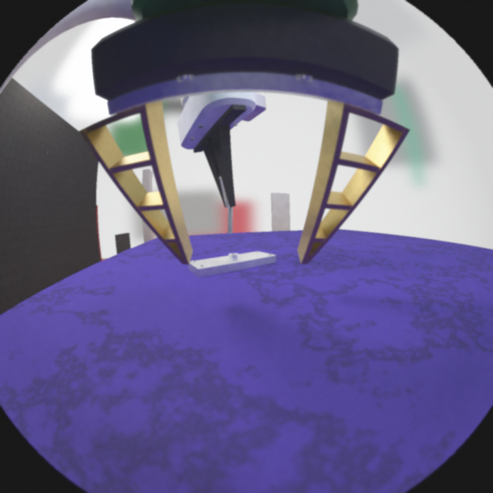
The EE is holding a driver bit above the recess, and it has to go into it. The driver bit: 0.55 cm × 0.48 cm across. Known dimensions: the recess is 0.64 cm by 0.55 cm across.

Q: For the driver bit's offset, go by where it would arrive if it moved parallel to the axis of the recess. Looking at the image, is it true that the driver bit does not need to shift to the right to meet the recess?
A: No
